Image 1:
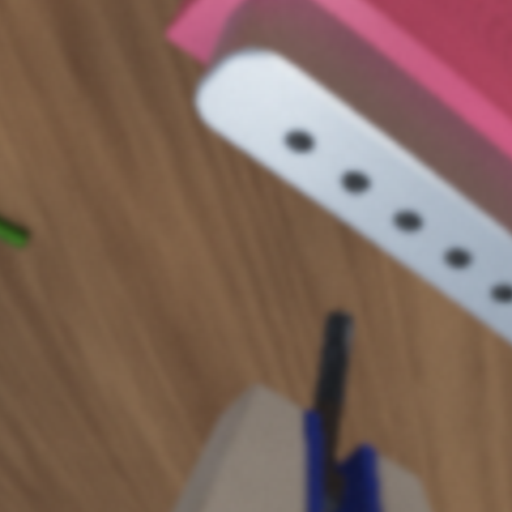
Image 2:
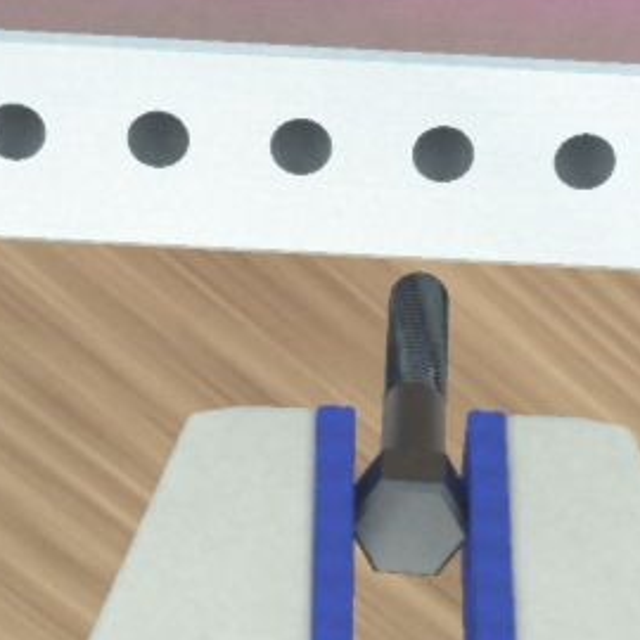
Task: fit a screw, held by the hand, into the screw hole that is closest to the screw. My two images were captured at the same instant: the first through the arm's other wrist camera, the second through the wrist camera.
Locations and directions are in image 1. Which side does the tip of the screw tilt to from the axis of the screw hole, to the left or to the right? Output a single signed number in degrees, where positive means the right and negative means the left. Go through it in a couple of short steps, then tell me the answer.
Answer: Tip at x=340, y=318
10 mm back along its center line: x=331, y=380
If it were straight, that would be at x=328, y=379
The difference has a component of 3.5 px to the right
At about 7.97 px/mm, that's 3.5 / 7.97 = 0.4 mm
Its rear end leans asin(0.4 / 10) = 2° that way, so its tip points to the left
Answer: -2
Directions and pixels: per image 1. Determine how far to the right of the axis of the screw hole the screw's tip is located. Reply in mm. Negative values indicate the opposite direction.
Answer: 1.7
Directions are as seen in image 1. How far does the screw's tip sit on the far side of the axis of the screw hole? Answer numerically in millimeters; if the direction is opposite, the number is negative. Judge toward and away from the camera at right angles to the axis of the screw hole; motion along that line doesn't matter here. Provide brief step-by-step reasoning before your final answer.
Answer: Image 1: tip at x=340, y=318, screw hole at x=355, y=182
Image 2: tip at x=419, y=296, screw hole at x=443, y=154
Let g be the gap along the axis, d the offset away from image 1's camera, and s the offset to the right in image 1
s ≈ 1.7 mm
In image 1 it looks 17.9 mm out along the axis: 0.68 g + 0.73 d - 0.01 s = 17.9
In image 2 it looks 9.2 mm out along the axis: 0.42 g - 0.83 d + 0.37 s = 9.2
Solving: g = 24.3 mm, d = 1.9 mm
Answer: 1.9
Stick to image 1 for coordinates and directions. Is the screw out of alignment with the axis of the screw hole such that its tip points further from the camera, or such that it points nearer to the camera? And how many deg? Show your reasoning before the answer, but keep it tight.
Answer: If it were straight, the screw would be seen about 50° from end-on
It's seen about 51° from end-on
Its rear end leans 51 - 50 = 1° further from the camera, so its tip points nearer to the camera
Answer: 1 deg nearer
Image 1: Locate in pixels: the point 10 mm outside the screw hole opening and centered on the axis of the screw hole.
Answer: x=345, y=230
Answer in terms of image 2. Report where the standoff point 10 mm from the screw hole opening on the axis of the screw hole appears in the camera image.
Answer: x=448, y=213
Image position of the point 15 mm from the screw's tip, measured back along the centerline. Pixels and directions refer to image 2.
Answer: x=414, y=414
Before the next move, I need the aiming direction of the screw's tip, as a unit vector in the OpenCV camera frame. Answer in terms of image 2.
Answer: [0.03, -0.49, 0.87]
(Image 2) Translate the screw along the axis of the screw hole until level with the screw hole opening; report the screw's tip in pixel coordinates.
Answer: x=410, y=143
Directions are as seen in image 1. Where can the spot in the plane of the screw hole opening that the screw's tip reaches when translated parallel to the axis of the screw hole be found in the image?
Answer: x=364, y=194
